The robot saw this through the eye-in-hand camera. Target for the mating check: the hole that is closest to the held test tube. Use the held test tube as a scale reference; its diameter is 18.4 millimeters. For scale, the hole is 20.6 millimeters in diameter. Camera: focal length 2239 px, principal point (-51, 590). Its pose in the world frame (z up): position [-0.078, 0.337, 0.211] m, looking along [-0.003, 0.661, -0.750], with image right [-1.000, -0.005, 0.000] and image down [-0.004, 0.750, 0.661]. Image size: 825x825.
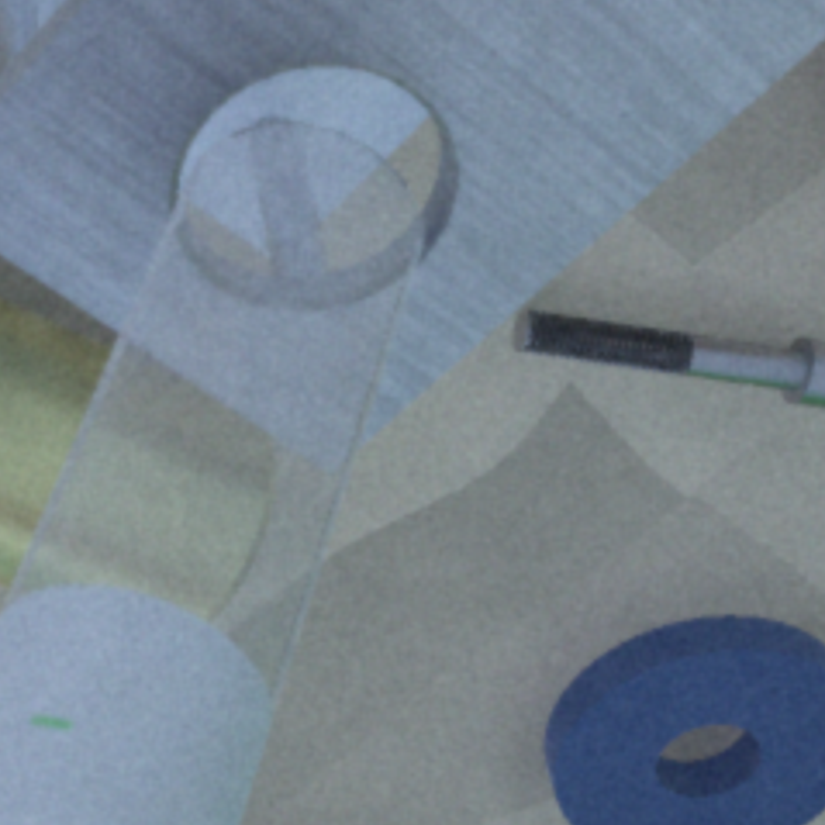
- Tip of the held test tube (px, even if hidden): (304, 214)
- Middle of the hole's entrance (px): (313, 192)
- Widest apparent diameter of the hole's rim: 272 px
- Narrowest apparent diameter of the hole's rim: 226 px
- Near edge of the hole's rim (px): (287, 77)
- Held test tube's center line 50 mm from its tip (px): (115, 717)
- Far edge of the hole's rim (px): (337, 299)
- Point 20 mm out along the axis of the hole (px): (348, 343)
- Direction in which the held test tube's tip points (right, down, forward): [0.33, -0.73, 0.60]
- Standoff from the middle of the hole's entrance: 3.1 mm
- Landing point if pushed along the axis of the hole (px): (299, 192)
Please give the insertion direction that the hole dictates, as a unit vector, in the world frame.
[0.00, 0.00, -1.00]
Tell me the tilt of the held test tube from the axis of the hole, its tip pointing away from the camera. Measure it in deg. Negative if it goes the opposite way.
-3
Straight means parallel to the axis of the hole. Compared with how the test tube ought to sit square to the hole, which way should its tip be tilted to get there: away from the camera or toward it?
Away from the camera
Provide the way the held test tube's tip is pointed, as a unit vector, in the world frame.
[-0.33, -0.15, -0.93]
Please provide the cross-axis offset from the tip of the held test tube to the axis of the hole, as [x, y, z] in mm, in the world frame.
[-1.1, 0.0, 0.0]
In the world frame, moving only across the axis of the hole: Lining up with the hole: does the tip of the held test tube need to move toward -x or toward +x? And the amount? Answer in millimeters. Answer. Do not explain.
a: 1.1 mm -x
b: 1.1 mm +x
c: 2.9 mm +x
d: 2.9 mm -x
a
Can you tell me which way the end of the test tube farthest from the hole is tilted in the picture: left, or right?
Left
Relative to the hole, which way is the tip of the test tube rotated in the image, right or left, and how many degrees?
Right, 21 degrees
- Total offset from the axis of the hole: 1.1 mm
